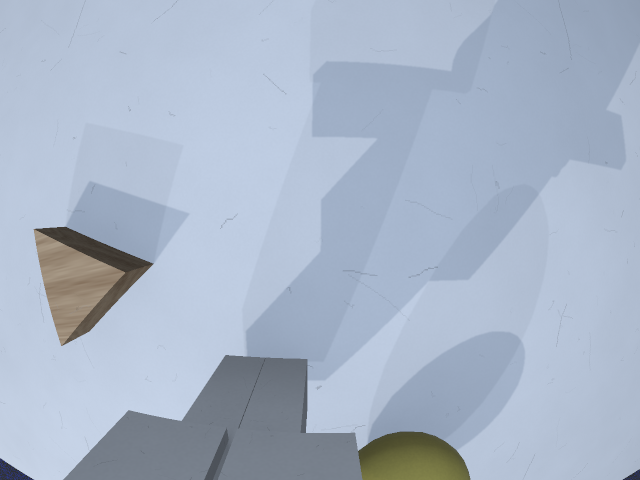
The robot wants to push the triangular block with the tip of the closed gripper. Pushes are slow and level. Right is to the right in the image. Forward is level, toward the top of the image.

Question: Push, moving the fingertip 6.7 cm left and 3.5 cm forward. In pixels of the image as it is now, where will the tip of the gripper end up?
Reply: (87, 273)

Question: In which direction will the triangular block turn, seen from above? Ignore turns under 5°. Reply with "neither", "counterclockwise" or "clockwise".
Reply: counterclockwise

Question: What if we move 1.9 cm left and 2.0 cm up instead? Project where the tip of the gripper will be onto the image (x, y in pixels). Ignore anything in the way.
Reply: (193, 409)

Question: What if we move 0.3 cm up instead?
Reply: (265, 385)

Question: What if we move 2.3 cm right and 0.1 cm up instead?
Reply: (338, 384)

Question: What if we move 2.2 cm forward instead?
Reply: (263, 318)

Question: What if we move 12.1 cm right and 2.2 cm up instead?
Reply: (605, 373)
